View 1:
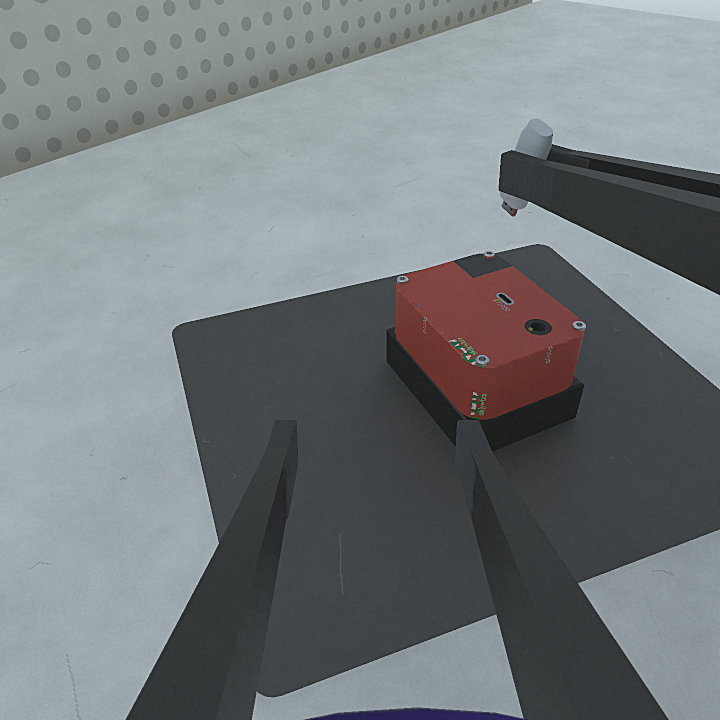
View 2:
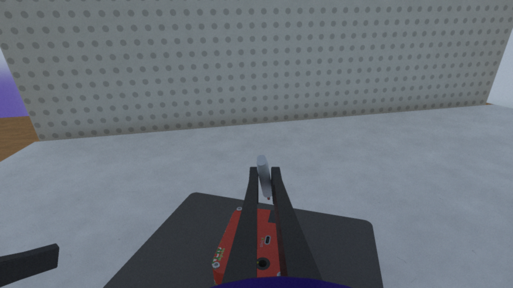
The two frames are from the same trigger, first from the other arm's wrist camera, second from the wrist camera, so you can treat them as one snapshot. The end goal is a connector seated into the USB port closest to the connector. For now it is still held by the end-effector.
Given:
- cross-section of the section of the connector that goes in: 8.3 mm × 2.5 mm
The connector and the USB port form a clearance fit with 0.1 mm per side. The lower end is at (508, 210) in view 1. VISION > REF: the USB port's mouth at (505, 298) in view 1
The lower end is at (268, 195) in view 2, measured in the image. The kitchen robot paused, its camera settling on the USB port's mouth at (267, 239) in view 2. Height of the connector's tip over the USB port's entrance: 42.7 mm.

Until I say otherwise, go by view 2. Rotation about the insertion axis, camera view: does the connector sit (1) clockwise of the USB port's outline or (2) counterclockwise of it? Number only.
2

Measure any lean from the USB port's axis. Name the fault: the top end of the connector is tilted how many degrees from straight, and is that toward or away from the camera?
19.6 degrees toward the camera

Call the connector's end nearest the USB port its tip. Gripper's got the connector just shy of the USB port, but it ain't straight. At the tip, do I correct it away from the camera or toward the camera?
Toward

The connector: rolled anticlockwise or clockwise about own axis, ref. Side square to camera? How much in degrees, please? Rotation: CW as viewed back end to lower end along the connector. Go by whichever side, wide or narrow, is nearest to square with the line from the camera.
Unclear from this view: probably between 18.0° clockwise and 15.0° anticlockwise. I'd look again from closer, or from another side.

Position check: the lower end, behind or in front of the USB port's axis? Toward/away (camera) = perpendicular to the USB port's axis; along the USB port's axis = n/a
Behind

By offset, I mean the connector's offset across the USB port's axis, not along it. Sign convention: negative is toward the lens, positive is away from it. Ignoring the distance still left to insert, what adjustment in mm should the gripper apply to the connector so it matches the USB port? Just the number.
-6.2
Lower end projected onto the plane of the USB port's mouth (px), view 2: (269, 234)

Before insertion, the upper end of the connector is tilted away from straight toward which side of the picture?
Left

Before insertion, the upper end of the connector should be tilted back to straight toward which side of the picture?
Right
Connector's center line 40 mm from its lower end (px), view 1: (537, 137)

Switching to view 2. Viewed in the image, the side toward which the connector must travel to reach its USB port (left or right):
Left

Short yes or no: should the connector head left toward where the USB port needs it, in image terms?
Yes
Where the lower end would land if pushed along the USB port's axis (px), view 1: (497, 291)
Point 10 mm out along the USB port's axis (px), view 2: (267, 231)
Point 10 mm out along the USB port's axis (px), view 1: (507, 280)
